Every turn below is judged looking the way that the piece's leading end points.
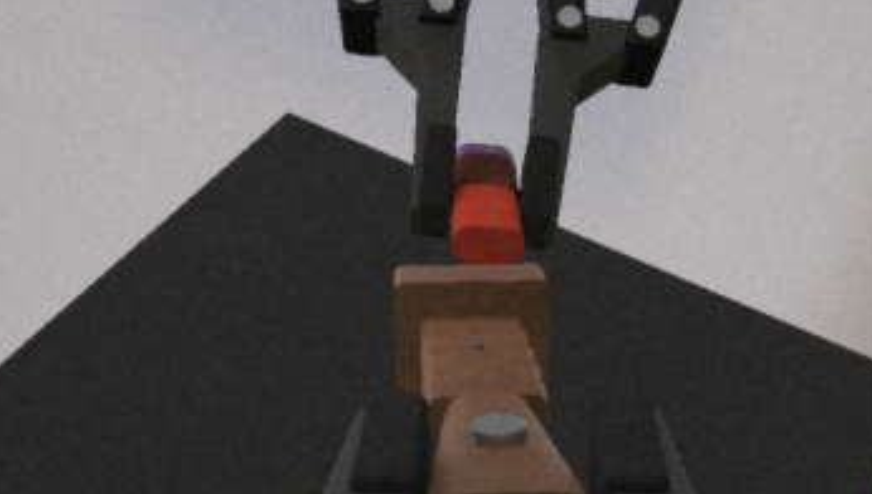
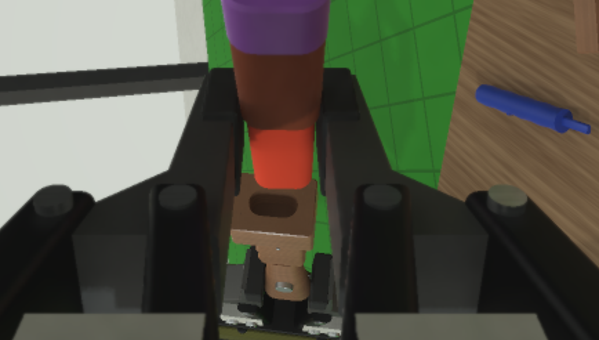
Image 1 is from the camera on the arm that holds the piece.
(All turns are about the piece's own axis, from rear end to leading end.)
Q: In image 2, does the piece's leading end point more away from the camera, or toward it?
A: Toward
